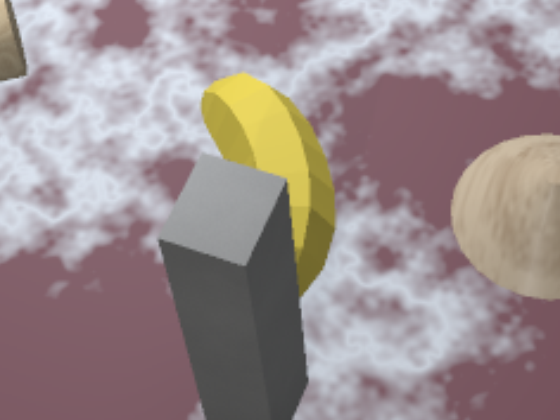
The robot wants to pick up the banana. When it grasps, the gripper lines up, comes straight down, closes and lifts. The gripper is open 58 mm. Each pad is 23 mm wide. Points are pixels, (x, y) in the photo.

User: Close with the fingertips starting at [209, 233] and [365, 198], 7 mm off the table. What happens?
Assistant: It's held firmly, and lifts cleanly.
